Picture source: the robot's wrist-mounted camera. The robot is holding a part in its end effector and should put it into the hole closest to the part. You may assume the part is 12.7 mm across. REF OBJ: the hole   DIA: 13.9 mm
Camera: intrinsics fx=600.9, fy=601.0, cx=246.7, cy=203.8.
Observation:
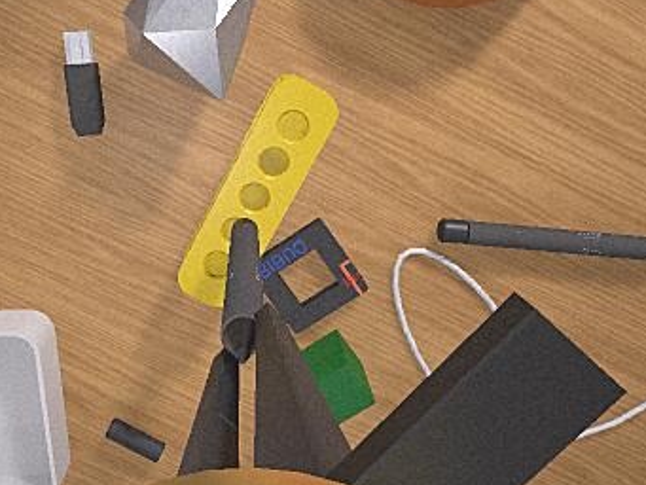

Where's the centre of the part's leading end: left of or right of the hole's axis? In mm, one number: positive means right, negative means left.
4
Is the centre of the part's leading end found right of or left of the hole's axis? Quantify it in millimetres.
right, 4 mm
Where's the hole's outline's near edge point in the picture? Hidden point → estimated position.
[236, 219]
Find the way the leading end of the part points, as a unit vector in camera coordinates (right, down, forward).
[0.00, -0.20, 0.98]
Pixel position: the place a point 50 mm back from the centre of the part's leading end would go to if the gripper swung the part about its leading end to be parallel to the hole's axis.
[243, 270]
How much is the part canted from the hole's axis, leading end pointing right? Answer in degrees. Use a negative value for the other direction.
0
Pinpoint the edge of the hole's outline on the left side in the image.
[221, 231]
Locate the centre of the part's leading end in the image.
[244, 230]
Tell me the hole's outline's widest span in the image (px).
28 px
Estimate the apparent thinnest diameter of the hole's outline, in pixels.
27 px
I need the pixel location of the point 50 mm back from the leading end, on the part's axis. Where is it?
[244, 261]
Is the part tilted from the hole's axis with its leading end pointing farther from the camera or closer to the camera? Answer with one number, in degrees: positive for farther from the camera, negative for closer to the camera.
4
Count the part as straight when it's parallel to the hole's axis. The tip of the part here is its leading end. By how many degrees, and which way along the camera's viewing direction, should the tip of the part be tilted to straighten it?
4° toward the camera
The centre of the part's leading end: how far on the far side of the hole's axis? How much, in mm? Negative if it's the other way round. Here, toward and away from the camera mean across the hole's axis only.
-5
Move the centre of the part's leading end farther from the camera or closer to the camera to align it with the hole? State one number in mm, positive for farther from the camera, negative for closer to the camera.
5
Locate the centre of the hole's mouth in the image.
[236, 232]
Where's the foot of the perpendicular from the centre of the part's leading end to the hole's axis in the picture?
[235, 240]
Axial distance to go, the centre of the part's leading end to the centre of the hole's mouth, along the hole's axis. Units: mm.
Hard to tell from this far: probably 0 to 20 mm. A closer look would settle it.
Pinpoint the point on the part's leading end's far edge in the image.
[244, 241]
